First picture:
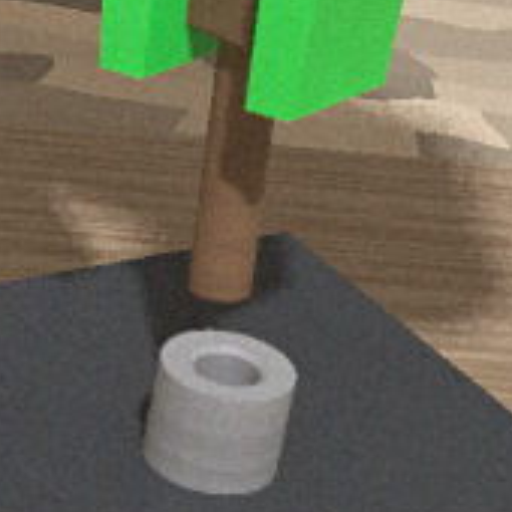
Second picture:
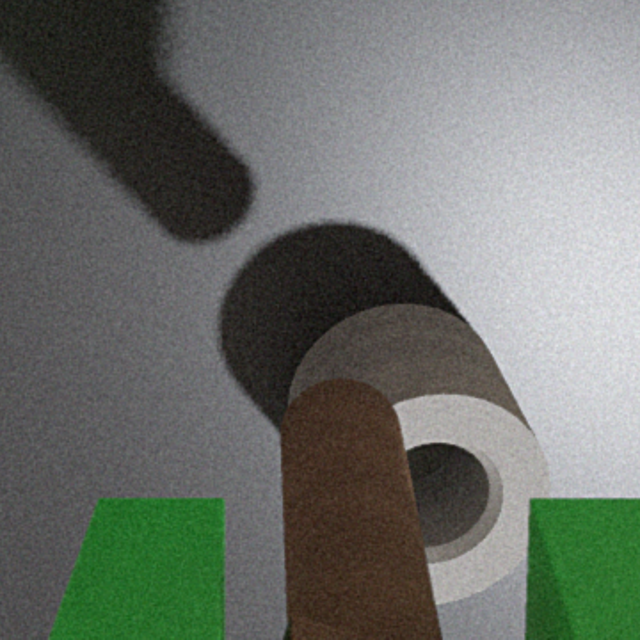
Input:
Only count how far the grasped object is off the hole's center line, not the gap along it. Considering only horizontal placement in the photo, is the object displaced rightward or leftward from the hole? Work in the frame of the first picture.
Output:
It's displaced leftward.
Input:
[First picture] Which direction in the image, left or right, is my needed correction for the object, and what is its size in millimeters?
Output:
Right, 2.7 mm
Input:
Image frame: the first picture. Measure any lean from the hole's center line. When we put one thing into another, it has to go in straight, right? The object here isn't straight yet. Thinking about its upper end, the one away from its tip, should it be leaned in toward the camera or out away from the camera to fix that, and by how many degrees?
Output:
In toward the camera, 8 degrees.
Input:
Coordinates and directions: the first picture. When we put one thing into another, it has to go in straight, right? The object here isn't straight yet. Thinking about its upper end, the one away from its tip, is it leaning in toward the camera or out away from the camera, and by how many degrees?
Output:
Out away from the camera, 8 degrees.
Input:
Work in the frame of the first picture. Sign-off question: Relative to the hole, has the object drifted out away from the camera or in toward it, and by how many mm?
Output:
Out away from the camera, 10.0 mm
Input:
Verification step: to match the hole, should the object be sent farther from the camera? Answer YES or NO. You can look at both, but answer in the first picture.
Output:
NO
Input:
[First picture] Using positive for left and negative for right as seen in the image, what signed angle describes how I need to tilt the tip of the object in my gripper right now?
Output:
4°
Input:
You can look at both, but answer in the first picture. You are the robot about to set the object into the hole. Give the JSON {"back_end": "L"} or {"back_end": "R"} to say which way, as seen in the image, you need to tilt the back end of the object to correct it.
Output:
{"back_end": "R"}
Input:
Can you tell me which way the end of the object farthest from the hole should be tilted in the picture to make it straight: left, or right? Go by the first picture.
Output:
Right
